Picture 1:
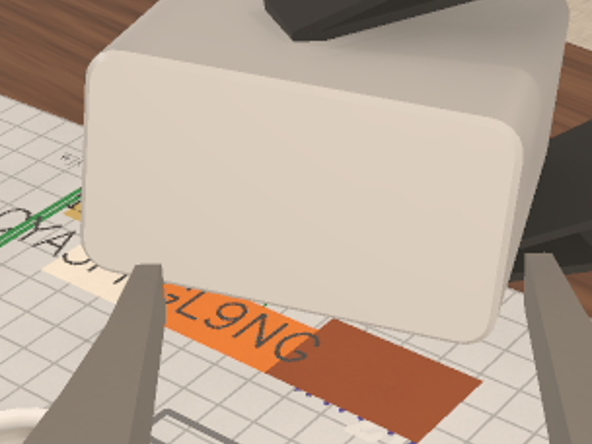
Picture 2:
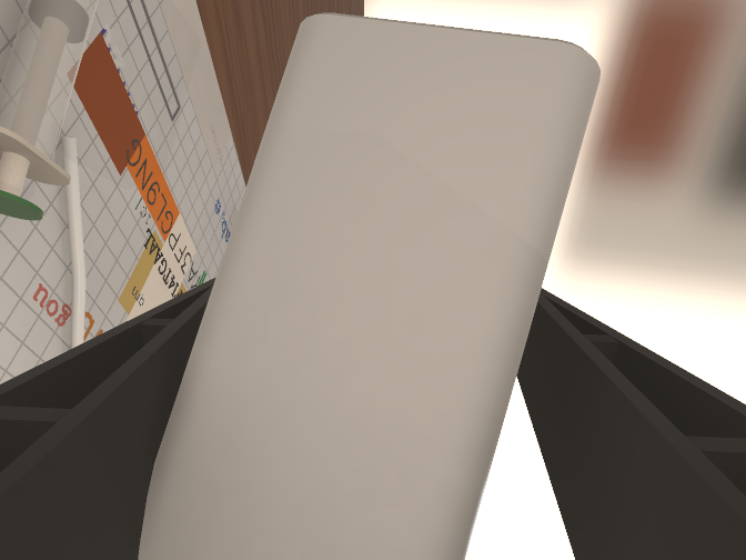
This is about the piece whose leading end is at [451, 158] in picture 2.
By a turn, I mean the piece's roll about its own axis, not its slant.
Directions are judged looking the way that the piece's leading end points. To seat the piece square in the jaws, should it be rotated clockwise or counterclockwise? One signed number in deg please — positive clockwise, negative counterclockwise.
11

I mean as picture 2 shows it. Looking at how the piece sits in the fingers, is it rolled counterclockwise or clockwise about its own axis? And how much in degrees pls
counterclockwise, 11°

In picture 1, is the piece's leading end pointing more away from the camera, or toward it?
toward

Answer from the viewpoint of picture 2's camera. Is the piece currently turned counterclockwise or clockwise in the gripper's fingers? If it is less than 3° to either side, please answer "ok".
counterclockwise

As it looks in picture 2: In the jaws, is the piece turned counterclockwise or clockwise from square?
counterclockwise
